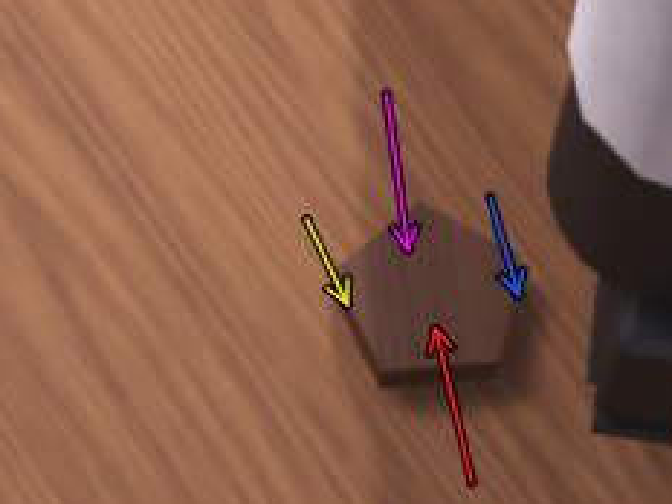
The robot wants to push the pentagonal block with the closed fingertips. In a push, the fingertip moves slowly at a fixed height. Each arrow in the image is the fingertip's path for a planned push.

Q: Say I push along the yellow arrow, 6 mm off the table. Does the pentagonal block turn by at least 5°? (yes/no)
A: yes

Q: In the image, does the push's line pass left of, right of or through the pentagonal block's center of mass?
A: Left of it

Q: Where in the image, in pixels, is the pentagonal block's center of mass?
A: (428, 300)

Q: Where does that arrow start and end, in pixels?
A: From (306, 218) to (347, 303)
